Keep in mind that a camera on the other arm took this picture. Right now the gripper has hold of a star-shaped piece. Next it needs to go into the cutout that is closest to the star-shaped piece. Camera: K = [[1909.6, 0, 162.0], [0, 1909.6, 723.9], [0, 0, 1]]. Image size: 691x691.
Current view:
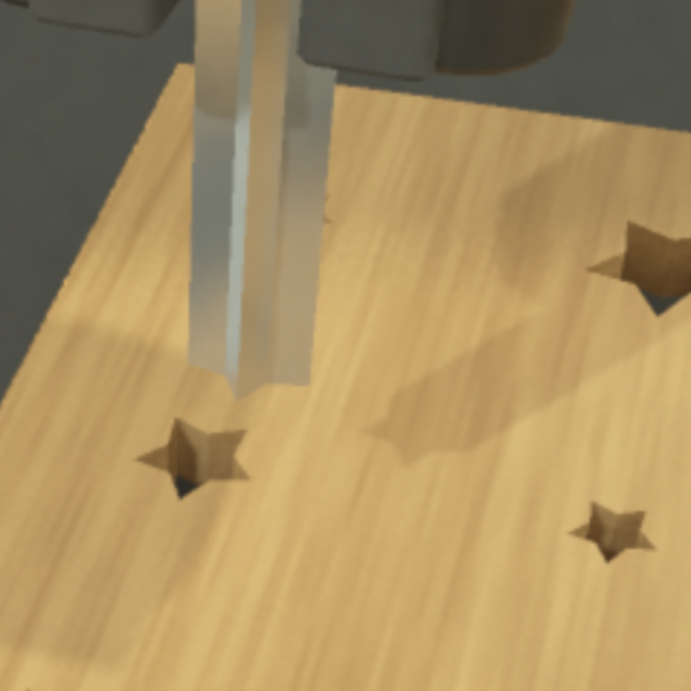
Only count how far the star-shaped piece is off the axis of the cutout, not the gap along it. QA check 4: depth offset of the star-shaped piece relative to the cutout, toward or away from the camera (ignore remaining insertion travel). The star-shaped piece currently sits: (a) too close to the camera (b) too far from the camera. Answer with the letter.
a
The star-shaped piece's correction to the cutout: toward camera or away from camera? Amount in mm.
Away from camera, 8.6 mm.
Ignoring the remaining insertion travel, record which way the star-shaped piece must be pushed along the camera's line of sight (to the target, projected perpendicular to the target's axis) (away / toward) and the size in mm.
Away, 8.6 mm
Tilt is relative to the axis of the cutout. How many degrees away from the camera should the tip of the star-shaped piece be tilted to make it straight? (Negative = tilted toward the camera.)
2°
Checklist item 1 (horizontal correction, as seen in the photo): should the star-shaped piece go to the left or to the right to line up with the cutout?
Left
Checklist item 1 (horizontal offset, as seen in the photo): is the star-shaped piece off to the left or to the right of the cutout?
Right
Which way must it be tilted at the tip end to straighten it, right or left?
right
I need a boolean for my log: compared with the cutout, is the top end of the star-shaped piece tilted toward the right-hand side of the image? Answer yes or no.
yes
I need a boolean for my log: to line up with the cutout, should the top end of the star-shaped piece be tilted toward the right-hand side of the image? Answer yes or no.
no
